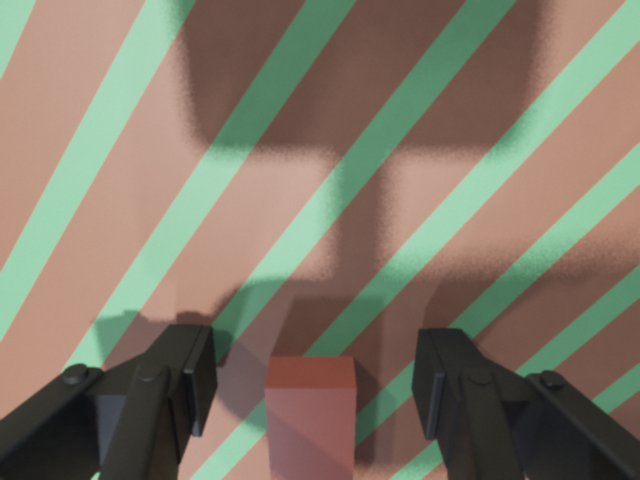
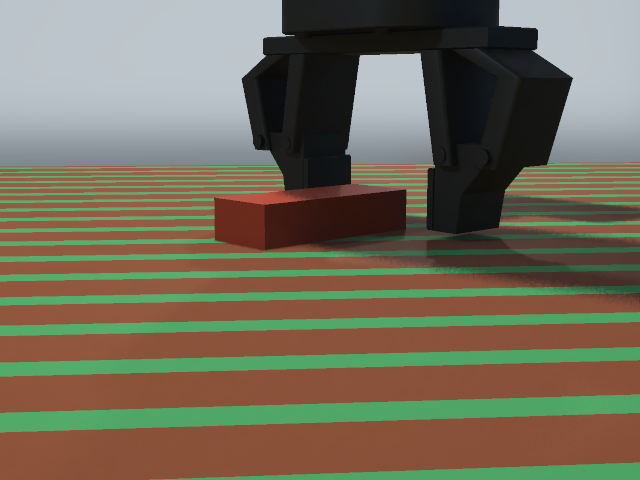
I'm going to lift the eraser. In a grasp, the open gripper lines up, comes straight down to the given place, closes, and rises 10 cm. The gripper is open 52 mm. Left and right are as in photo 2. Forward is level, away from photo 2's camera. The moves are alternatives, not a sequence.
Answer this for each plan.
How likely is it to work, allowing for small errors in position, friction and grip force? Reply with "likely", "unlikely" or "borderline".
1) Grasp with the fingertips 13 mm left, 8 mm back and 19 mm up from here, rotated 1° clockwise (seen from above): unlikely
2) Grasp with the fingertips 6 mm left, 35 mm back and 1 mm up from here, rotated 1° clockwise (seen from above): unlikely
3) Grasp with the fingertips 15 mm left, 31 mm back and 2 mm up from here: borderline
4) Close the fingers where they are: likely
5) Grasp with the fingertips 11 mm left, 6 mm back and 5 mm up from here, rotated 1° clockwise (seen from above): likely
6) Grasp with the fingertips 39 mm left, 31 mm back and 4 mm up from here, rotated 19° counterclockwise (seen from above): likely
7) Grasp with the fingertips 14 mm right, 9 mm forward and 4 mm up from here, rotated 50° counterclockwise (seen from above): unlikely
